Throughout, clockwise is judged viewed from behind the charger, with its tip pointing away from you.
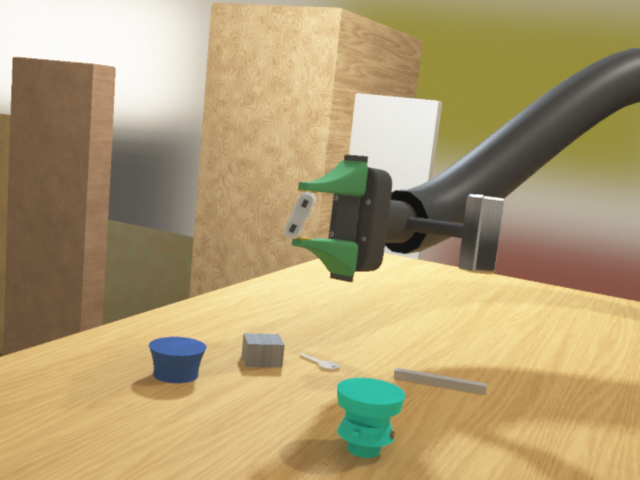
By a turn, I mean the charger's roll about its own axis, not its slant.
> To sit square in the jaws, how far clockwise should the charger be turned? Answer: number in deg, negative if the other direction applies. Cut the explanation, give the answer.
19

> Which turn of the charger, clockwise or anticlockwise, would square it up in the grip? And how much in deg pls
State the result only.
19° clockwise
